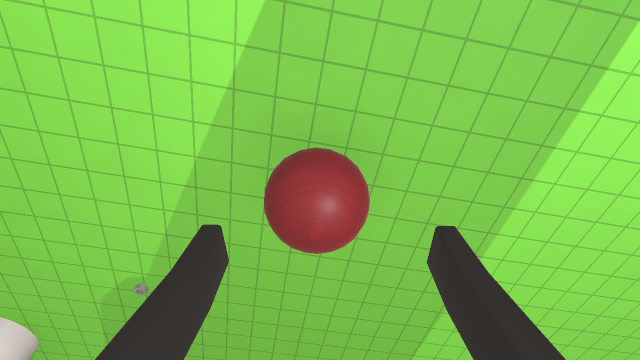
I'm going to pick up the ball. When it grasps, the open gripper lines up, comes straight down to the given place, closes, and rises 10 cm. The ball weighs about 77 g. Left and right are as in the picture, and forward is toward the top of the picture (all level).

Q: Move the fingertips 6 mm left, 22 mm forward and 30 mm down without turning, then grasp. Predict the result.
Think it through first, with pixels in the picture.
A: Open fingertips: (223, 172) and (407, 172)
Their height above the table: 45 mm
Way in: clear.
The fingers overlap it by 14 mm from their tips.
They meet a corner or a slope.
That's too steep for friction to hold.
Answer: It slips out of the fingers as they lift.
